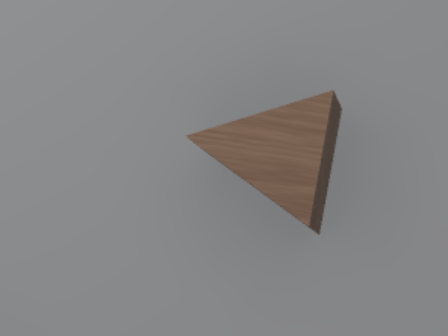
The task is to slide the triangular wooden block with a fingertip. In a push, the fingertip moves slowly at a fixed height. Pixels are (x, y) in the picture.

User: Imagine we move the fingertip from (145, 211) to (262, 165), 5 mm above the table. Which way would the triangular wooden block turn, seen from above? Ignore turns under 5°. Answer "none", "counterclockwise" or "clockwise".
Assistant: clockwise
